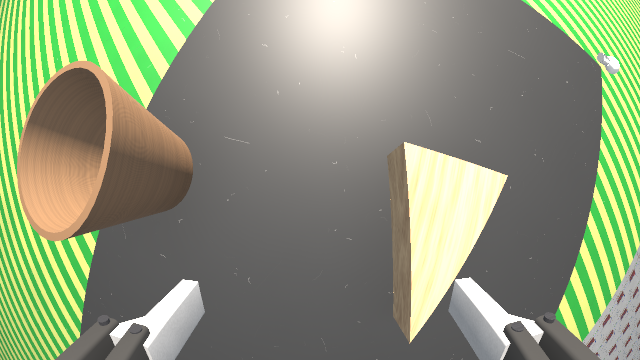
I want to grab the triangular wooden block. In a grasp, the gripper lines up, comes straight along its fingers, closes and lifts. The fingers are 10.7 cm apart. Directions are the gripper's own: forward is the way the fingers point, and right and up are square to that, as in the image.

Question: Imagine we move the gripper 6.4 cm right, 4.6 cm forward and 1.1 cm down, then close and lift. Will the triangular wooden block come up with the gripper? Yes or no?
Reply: Yes
